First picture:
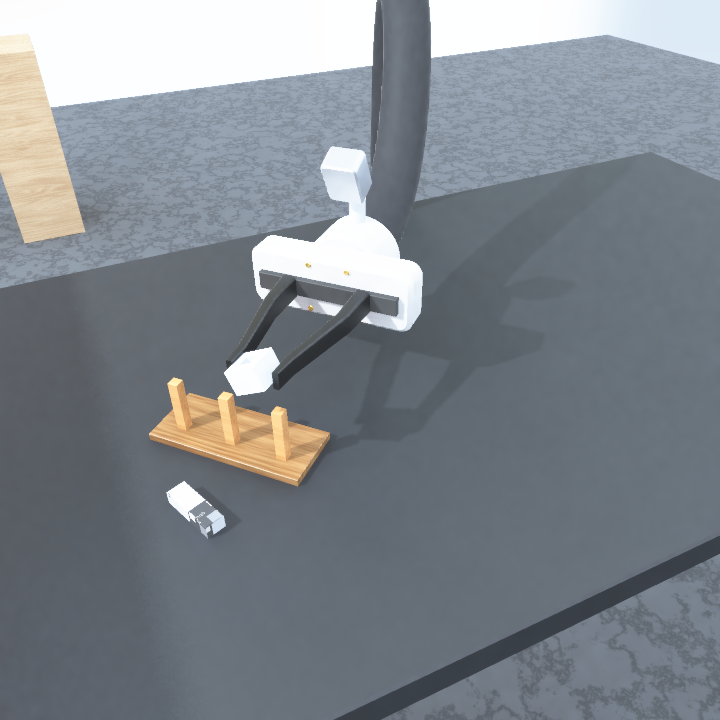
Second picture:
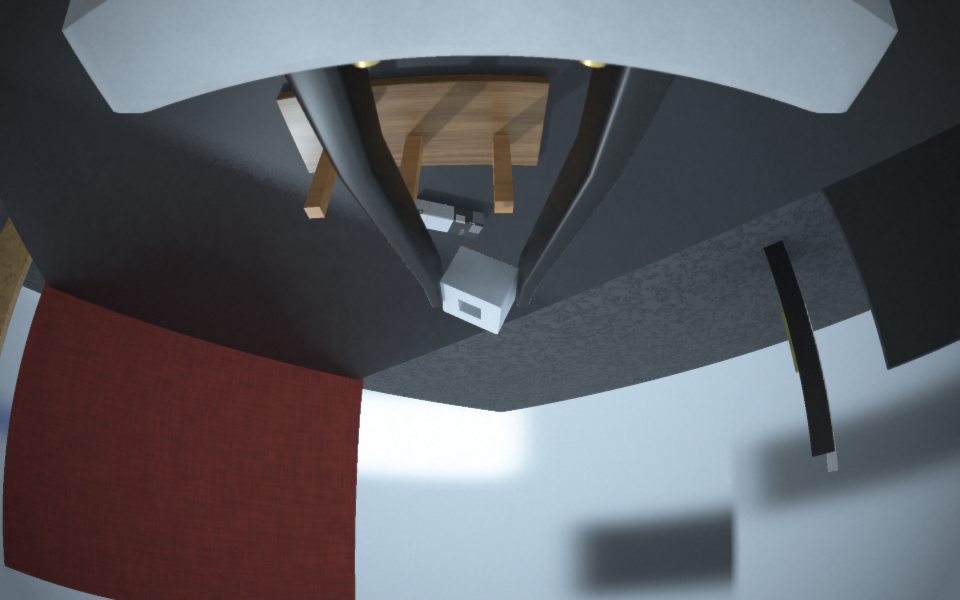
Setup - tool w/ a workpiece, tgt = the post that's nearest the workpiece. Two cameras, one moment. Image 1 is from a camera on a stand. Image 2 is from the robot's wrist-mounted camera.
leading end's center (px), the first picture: [260, 383]
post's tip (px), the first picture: [278, 411]
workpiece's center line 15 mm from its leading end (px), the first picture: [250, 365]
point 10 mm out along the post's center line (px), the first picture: [277, 400]
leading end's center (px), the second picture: [489, 273]
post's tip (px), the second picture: [504, 207]
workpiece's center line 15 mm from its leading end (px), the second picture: [474, 301]
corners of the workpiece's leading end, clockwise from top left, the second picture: [460, 244], [520, 268], [515, 299], [462, 277]
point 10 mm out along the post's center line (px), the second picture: [504, 225]
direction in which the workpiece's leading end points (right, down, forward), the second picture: [0.43, -0.80, 0.42]
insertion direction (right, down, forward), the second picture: [0.00, -0.90, 0.43]
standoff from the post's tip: 29.7 mm
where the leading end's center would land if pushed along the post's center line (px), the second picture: [488, 218]
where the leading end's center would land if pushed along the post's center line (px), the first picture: [264, 415]
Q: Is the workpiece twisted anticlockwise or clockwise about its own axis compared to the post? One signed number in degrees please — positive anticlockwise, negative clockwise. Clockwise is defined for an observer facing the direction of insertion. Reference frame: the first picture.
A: 0
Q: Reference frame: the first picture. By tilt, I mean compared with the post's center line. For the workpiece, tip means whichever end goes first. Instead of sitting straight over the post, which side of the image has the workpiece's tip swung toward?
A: Right
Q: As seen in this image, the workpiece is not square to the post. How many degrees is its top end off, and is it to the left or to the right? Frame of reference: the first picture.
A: 20 degrees, to the left
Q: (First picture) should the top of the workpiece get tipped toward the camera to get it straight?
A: yes
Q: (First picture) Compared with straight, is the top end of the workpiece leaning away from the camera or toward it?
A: Away
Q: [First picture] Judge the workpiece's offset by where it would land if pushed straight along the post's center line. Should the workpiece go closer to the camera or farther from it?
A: Farther
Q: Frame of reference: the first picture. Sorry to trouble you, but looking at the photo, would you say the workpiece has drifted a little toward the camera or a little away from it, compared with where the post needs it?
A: toward
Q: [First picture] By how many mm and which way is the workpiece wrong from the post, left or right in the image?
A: 10.2 mm left
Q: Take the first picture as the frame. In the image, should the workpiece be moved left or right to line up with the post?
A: Right
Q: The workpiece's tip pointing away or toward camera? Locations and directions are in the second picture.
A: away
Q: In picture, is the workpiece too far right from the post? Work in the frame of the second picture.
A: No
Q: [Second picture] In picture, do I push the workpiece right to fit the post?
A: Yes
